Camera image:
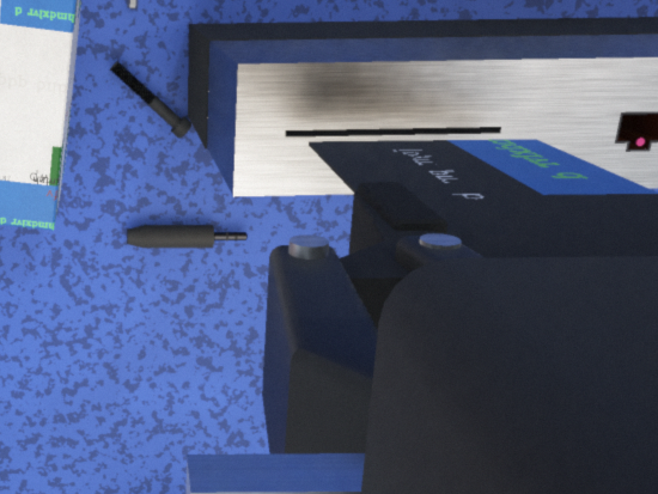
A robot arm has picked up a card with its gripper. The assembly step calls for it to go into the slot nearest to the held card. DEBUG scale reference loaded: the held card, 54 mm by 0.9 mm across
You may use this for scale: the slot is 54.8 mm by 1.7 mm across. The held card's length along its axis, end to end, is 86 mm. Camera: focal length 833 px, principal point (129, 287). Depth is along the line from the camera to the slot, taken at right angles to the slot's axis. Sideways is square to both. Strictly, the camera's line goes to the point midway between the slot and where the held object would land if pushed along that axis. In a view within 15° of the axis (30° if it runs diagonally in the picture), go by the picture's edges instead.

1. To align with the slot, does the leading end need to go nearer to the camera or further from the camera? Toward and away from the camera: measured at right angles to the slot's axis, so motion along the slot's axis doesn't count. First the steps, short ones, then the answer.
Leading end at (421, 142), slot at (393, 131)
Gap along the axis ≈ 12.0 mm
Pushed straight in, it lands at (404, 132)
Its miss has a component of 9.5 px further from the camera
Scale that way ≈ 3.72 px/mm
Offset = 9.5 / 3.72 = 2.6 mm
Answer: nearer
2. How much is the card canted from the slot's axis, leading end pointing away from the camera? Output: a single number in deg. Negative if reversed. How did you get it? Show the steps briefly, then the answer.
Leading end at (421, 142)
50 mm back along its center line: (509, 196)
If it were straight, that would be at (518, 199)
The difference has a component of 9.0 px nearer to the camera
At about 4.95 px/mm, that's 9.0 / 4.95 = 1.8 mm
Its tail end leans asin(1.8 / 50) = 2° that way, so its leading end points further from the camera
Answer: +2
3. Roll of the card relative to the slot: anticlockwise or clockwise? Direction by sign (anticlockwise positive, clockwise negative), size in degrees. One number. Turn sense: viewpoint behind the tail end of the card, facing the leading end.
0
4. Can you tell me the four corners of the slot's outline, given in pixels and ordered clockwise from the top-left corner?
(288, 130), (498, 126), (497, 133), (287, 137)
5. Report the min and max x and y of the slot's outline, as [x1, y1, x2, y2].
[287, 126, 498, 137]
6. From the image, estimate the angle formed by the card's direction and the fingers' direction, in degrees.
0 deg
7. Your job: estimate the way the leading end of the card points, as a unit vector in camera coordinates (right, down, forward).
[0.01, -0.36, 0.93]
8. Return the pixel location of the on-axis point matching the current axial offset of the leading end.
(409, 141)
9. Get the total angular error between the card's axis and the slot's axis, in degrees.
2 deg
